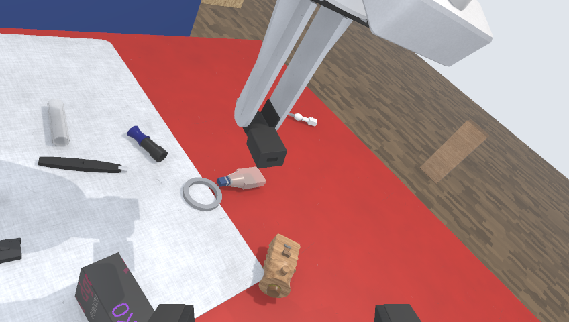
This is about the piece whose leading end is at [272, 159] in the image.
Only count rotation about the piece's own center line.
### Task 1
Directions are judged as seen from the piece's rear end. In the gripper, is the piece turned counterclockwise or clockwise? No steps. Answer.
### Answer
Clockwise

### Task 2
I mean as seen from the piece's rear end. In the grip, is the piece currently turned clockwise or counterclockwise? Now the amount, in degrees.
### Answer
17° clockwise
